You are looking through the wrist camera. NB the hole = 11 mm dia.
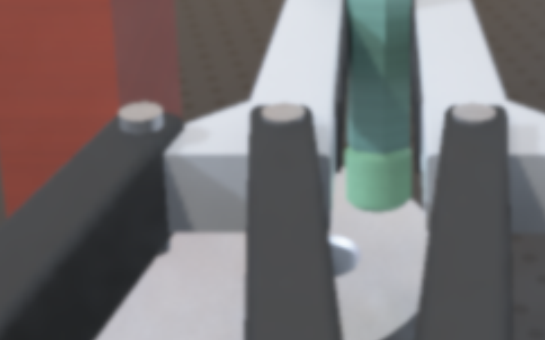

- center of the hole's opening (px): [320, 256]
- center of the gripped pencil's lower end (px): [378, 203]
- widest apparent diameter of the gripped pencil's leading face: 51 px
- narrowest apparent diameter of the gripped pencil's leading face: 17 px
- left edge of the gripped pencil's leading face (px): [352, 203]
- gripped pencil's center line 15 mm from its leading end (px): [378, 103]
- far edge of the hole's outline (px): [321, 238]
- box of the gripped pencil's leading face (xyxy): [352, 195, 403, 212]
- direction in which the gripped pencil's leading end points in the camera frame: [0.00, 0.98, 0.20]
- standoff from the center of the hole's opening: 11.3 mm
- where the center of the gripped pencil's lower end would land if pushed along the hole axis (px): [378, 271]

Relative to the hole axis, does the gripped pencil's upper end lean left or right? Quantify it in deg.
0°

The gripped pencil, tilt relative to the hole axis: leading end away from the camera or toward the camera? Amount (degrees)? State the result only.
10° toward

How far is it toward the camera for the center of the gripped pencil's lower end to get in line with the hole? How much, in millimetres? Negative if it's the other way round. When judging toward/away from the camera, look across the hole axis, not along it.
-4.3

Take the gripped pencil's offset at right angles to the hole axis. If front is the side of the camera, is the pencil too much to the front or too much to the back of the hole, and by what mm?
Too much to the front, 4.3 mm.
